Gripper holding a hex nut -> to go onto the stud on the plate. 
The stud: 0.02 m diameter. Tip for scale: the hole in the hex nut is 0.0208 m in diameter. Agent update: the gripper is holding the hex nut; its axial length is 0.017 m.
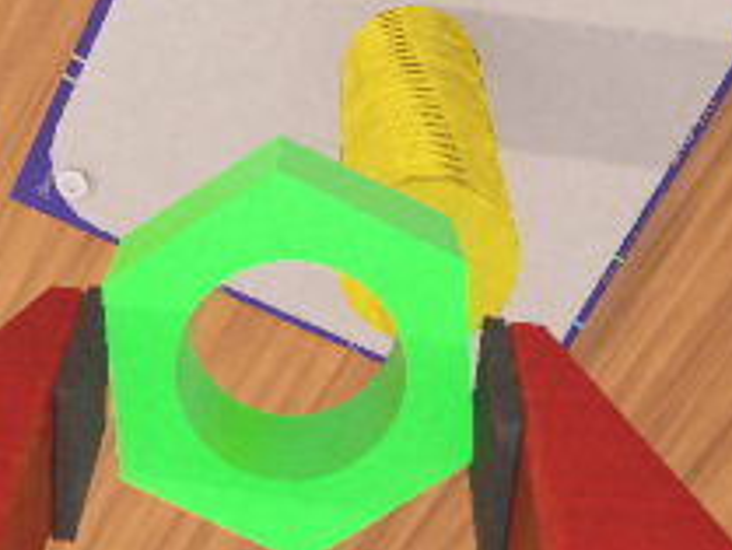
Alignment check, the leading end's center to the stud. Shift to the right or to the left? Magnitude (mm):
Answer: Right, 14.0 mm
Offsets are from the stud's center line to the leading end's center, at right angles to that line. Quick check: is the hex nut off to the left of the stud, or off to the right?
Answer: It's off to the left.
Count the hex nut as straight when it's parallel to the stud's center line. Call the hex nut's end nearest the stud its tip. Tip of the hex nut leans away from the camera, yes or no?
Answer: Yes
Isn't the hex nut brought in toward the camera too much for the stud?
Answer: Yes
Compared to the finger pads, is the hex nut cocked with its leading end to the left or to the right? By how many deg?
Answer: Left, 1°
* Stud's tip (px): [428, 266]
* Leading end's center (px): [291, 317]
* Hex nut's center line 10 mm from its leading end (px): [290, 348]
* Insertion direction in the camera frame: [0.04, -0.40, 0.91]
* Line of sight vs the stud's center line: 25°
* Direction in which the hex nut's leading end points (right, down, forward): [0.02, -0.25, 0.97]
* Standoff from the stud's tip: 14.7 mm
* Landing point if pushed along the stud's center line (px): [296, 256]
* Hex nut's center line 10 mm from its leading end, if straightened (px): [287, 364]
